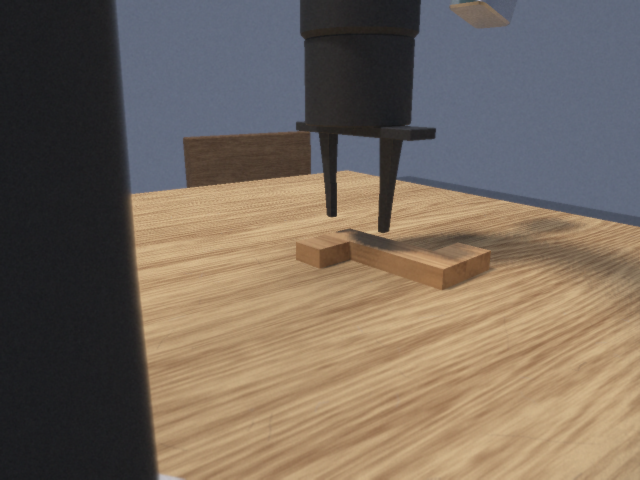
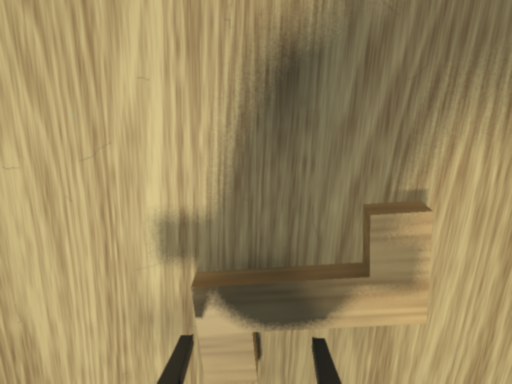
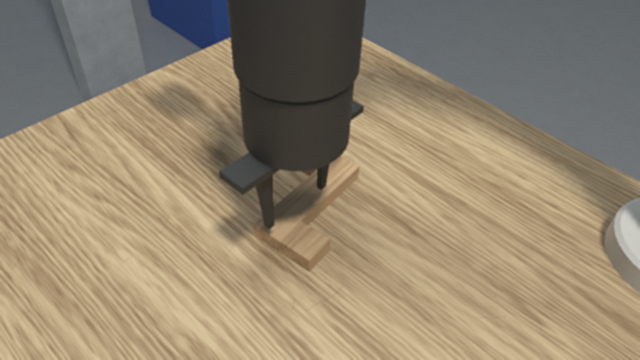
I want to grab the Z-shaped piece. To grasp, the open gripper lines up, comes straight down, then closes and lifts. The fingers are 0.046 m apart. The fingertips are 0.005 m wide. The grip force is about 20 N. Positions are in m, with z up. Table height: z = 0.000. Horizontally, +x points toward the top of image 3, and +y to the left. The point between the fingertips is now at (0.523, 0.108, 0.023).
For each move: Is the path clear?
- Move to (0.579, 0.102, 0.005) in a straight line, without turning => No.
